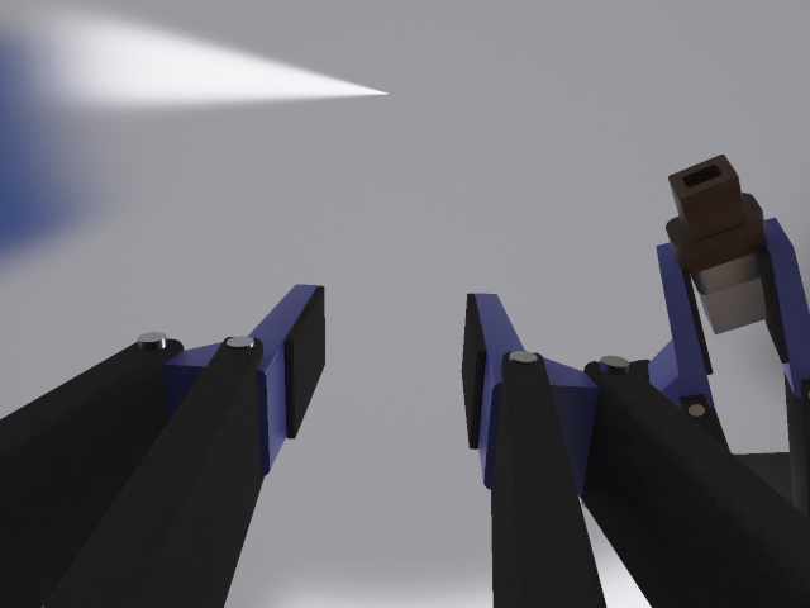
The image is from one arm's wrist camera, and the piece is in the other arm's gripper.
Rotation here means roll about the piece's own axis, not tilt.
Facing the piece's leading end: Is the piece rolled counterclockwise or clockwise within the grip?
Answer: Counterclockwise
